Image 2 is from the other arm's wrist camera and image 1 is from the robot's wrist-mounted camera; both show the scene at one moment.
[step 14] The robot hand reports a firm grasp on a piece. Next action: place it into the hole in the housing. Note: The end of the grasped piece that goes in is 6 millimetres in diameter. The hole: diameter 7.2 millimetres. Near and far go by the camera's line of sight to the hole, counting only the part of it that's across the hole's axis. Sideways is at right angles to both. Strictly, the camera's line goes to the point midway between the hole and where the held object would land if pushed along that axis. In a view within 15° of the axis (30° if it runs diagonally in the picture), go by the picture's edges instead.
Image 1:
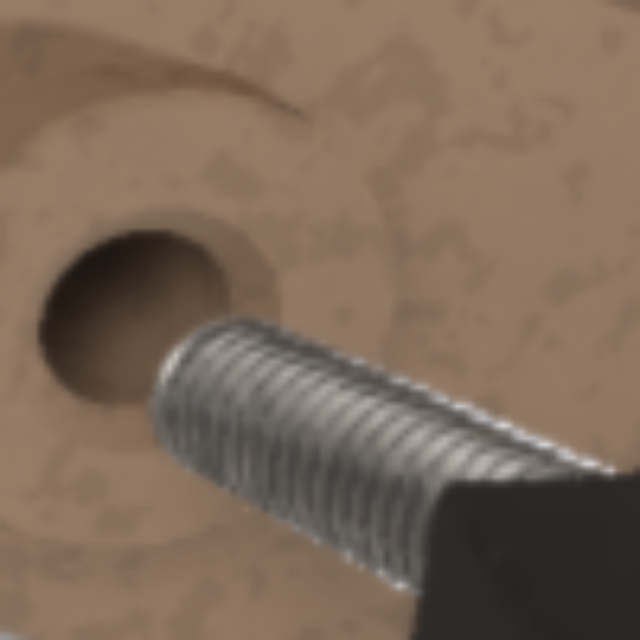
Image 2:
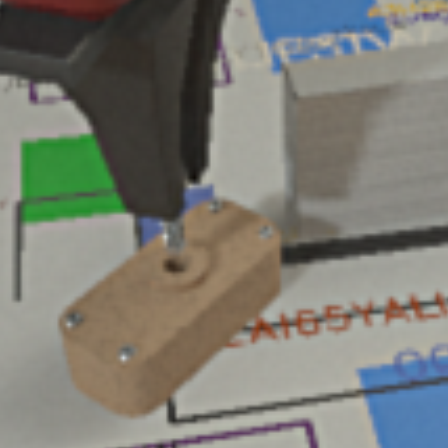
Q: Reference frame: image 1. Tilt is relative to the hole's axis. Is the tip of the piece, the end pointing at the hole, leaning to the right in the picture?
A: No

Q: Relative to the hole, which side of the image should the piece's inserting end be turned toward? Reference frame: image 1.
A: Right
